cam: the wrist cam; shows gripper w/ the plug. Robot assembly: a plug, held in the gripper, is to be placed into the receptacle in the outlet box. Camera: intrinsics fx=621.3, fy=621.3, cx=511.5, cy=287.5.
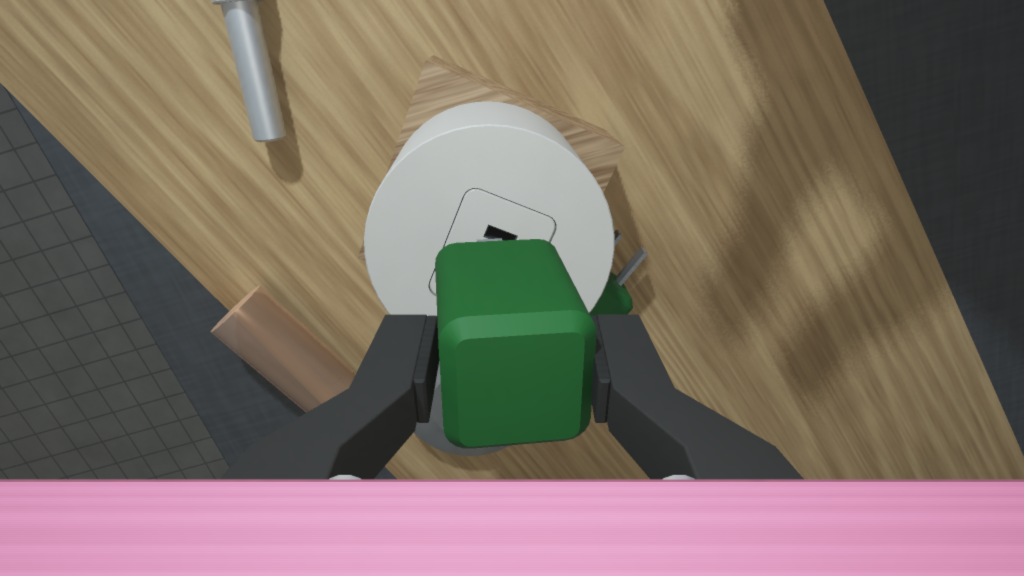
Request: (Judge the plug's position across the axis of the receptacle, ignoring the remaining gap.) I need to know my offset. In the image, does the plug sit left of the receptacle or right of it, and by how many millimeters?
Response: Left of it, 1 mm

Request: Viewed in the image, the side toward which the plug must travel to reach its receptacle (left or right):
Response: Right

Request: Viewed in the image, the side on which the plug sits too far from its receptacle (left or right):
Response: Left

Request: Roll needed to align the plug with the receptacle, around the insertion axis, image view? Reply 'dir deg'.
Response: cw 23

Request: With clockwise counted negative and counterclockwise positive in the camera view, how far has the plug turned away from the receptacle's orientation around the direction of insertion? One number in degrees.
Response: +23°

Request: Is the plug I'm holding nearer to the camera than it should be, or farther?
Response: It's nearer than it should be.

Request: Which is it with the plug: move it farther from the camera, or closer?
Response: Move it farther from the camera, 1 mm.

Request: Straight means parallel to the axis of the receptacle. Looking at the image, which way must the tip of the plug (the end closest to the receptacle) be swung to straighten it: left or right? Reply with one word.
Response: right

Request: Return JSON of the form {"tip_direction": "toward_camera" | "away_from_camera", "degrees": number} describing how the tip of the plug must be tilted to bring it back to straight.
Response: {"tip_direction": "away_from_camera", "degrees": 2}

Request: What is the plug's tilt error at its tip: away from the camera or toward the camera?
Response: The tip is off by 2° toward the camera.

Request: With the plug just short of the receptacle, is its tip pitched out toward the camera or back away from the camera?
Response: Out toward the camera
